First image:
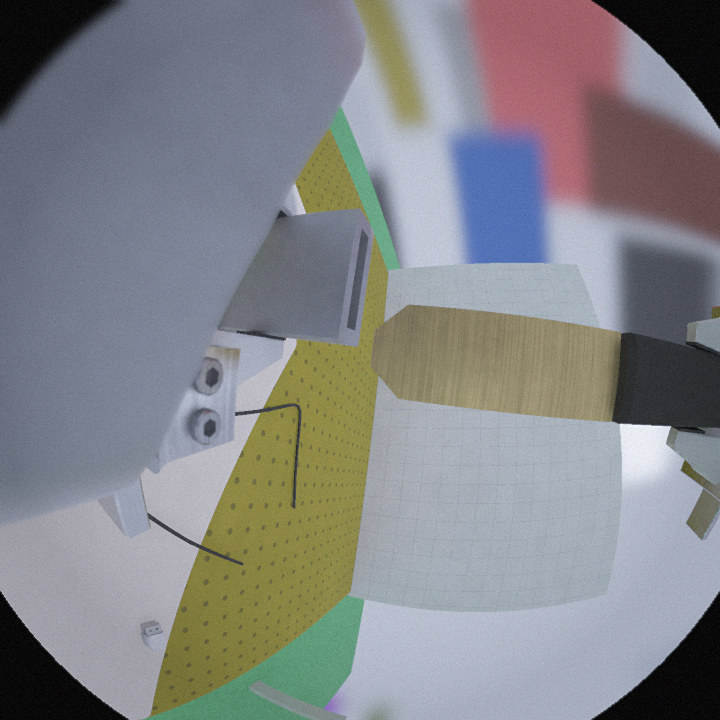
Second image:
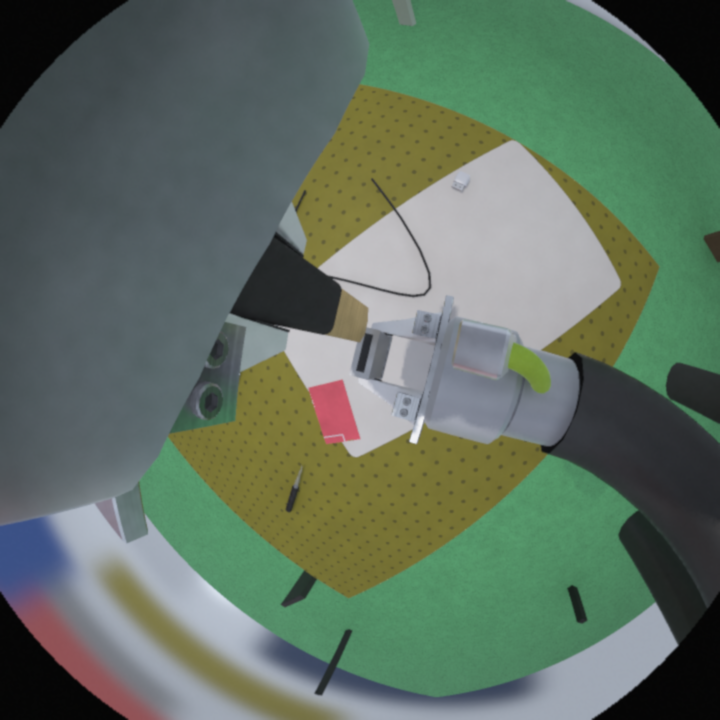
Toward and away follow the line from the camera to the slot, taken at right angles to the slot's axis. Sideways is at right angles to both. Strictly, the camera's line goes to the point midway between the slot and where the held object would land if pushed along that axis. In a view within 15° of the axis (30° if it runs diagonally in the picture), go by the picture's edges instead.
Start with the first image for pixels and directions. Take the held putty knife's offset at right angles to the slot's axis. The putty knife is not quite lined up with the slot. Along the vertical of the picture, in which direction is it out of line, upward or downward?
Downward
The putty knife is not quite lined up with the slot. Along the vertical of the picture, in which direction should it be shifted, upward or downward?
Upward
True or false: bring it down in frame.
False
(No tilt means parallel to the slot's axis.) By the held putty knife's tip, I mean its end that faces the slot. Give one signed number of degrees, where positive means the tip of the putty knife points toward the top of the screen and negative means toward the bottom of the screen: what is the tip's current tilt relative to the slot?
-2
